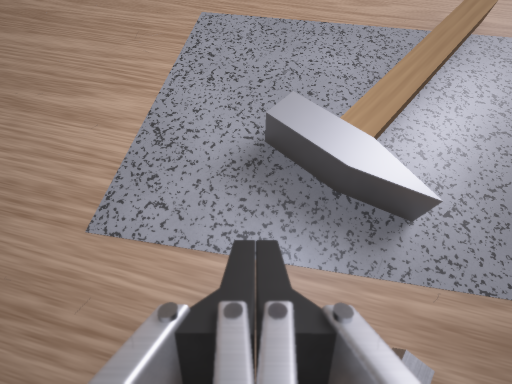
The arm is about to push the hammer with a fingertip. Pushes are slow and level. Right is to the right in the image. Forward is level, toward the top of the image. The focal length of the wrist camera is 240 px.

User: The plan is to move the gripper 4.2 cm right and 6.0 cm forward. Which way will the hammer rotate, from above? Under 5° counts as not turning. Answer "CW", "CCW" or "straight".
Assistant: straight
